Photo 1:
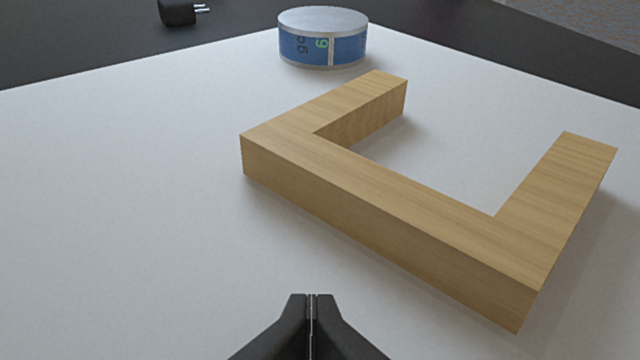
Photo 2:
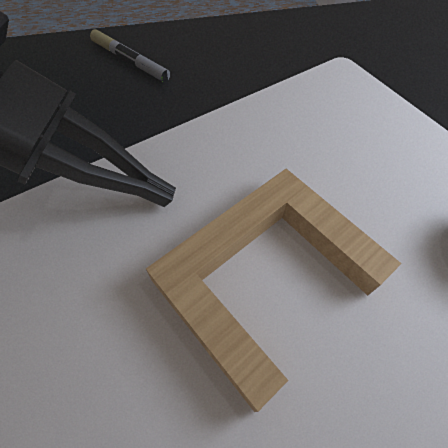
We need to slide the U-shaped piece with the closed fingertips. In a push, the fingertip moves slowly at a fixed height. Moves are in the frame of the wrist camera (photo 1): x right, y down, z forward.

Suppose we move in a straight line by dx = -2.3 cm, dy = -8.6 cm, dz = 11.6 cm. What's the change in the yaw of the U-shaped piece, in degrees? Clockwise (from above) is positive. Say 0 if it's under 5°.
18

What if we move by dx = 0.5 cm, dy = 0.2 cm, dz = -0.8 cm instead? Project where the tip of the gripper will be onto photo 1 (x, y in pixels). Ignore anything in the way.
(324, 329)

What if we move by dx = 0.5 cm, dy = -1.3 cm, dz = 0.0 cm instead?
(325, 281)

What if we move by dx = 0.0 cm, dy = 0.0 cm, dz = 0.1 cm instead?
(311, 315)

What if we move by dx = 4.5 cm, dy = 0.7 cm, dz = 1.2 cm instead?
(422, 323)

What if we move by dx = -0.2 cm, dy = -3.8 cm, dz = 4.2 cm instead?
(309, 208)
